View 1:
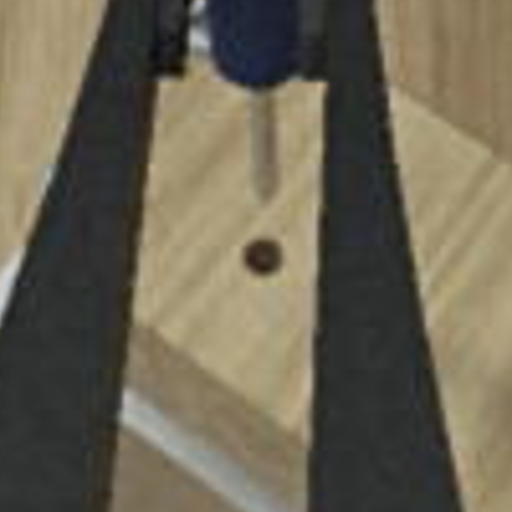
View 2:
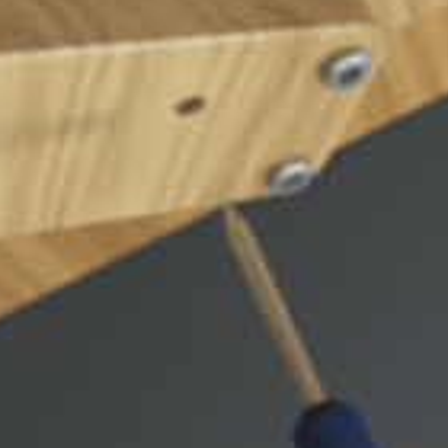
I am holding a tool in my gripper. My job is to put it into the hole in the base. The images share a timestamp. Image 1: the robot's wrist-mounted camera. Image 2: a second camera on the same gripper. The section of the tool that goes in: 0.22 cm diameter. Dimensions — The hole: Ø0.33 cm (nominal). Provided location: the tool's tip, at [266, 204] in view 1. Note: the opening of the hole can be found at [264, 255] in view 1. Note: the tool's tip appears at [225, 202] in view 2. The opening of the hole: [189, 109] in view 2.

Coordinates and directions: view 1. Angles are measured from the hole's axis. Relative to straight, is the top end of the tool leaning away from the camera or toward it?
It leans 3.0 degrees away from the camera.
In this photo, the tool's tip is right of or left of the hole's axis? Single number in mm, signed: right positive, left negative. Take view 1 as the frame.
0.5
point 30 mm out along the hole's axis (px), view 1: [252, 99]
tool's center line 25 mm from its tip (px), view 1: [259, 48]
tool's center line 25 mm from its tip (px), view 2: [323, 420]
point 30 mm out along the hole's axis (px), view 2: [302, 361]
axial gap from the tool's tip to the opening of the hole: 11.2 mm
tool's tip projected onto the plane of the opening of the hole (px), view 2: [184, 110]
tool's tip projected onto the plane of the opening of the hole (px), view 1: [270, 257]
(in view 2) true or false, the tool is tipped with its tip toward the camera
true
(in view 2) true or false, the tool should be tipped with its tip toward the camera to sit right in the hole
false
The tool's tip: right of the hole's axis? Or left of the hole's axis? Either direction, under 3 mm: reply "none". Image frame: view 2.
none
